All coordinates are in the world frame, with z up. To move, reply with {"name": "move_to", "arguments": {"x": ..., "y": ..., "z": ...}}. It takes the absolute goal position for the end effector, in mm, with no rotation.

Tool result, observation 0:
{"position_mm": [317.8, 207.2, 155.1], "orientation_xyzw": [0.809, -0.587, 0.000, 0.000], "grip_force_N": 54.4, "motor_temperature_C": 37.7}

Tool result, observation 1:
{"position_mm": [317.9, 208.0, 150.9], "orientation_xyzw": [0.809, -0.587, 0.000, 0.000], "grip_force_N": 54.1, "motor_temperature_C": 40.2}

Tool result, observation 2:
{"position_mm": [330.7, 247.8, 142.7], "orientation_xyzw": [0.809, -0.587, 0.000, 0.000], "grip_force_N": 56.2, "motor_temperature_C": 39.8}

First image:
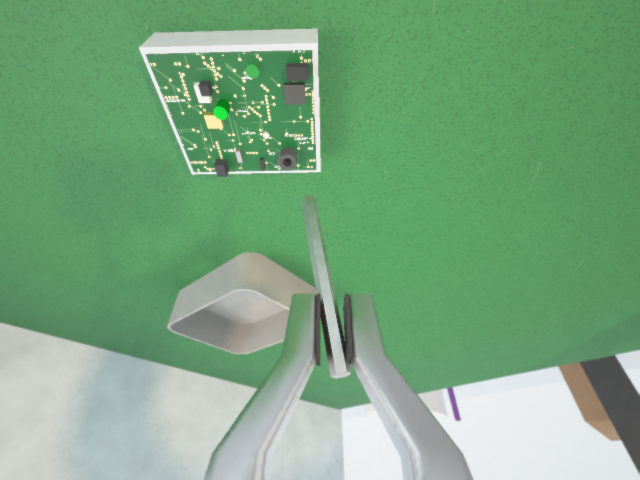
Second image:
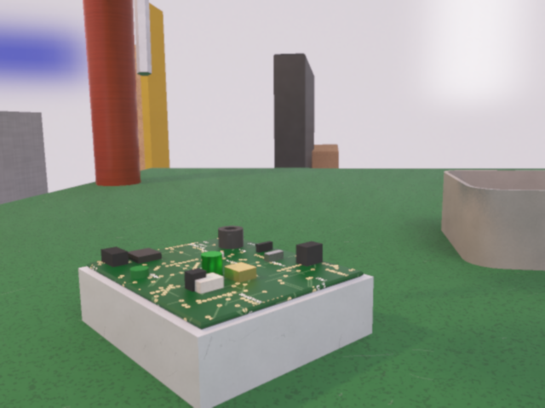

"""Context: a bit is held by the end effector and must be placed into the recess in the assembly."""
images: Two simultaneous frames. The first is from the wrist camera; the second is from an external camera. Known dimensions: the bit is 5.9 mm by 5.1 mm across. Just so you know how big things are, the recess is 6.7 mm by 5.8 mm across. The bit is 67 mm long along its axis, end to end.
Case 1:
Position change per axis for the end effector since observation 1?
[12.8, 39.8, -8.2]
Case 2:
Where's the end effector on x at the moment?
330.7
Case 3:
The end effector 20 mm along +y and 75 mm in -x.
{"name": "move_to", "arguments": {"x": 255.7, "y": 267.8, "z": 142.7}}
